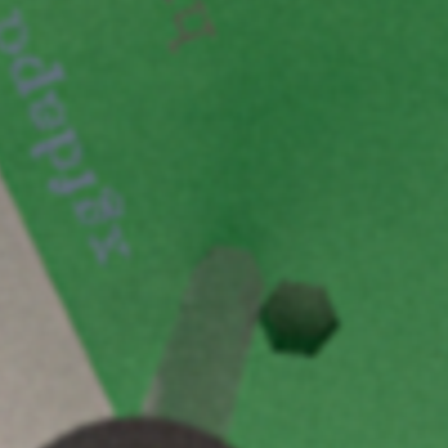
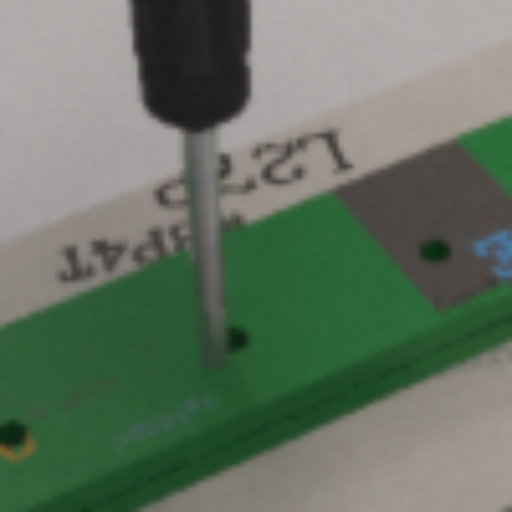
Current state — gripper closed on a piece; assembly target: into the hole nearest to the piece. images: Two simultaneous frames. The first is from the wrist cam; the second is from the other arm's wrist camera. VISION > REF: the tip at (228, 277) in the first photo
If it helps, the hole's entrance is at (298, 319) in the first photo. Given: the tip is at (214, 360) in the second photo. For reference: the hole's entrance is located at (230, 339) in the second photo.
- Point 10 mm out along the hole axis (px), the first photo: (289, 373)
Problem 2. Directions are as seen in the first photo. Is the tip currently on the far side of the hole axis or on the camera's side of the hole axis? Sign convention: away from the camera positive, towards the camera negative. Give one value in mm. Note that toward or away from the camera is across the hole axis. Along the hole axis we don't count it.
-1.4
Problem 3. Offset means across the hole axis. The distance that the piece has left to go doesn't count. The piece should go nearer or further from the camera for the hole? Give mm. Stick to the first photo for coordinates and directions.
Further, 1.4 mm.
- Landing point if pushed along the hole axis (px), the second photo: (215, 363)
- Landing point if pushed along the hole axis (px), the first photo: (229, 275)
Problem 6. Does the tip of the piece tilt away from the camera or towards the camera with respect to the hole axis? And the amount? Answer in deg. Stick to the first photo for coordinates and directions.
Towards, 1°
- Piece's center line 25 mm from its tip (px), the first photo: (183, 430)
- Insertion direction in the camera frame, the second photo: [0.02, 0.58, 0.81]
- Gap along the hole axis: 0.4 mm
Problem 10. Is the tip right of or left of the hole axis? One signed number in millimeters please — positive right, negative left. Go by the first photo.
-4.0
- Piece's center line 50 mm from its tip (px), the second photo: (190, 15)
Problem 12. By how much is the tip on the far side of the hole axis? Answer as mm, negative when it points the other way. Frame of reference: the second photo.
-3.7
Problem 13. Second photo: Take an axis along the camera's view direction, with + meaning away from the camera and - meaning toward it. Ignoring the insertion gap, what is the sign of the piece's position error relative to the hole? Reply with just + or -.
-
